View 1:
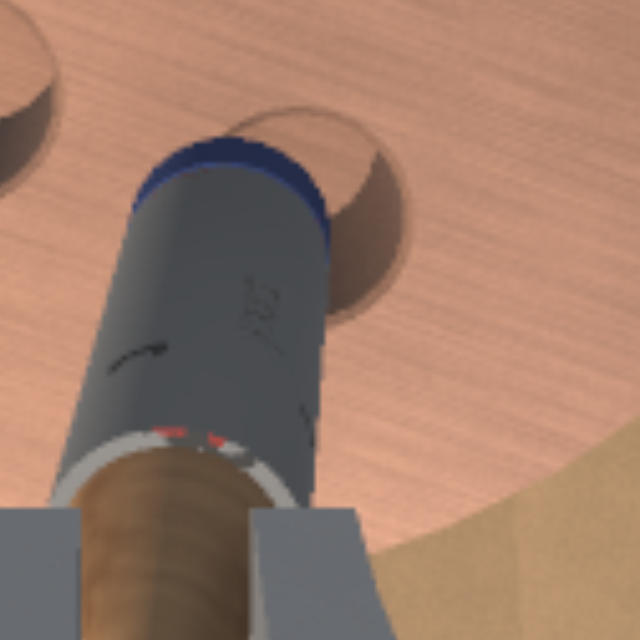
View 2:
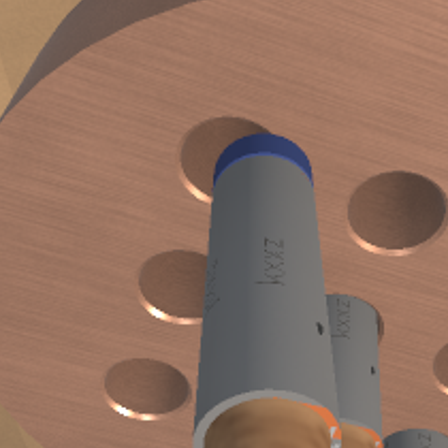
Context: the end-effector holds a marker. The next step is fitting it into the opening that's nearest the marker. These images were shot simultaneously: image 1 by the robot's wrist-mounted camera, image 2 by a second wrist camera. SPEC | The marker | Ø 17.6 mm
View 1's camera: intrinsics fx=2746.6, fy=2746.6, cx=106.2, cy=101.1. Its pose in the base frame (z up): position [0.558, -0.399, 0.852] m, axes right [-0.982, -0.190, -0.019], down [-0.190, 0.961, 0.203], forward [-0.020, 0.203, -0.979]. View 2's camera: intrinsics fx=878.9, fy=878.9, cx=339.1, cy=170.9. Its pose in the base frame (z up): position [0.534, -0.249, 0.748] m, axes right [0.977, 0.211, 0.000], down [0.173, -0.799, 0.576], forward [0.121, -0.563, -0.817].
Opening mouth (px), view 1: (298, 221)
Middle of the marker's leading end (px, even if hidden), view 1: (230, 229)
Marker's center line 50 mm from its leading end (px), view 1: (189, 466)
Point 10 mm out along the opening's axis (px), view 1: (304, 249)
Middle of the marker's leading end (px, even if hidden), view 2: (263, 173)
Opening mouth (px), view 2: (231, 164)
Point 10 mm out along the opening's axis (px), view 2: (225, 197)
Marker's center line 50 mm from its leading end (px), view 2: (266, 364)
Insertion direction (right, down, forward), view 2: [0.00, -0.58, 0.82]
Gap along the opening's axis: 2.9 mm
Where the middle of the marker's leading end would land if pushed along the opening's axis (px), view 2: (264, 164)
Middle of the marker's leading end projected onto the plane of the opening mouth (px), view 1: (229, 221)
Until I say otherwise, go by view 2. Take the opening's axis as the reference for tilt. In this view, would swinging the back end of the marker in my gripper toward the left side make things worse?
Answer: No
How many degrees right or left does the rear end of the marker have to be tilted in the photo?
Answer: 3.8° left.
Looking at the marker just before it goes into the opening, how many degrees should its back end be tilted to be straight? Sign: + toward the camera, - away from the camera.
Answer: -5.8°
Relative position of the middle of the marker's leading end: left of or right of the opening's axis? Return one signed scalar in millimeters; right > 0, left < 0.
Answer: 6.0
